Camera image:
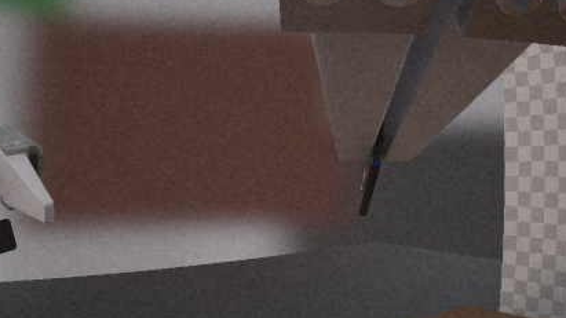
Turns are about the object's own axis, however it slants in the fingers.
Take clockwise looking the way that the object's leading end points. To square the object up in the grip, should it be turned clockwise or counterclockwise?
Counterclockwise
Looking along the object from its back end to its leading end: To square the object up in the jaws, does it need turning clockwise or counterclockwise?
Counterclockwise
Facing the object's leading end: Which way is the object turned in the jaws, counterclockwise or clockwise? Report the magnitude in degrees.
7 degrees counterclockwise
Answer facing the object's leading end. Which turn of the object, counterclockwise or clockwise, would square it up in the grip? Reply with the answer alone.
Clockwise
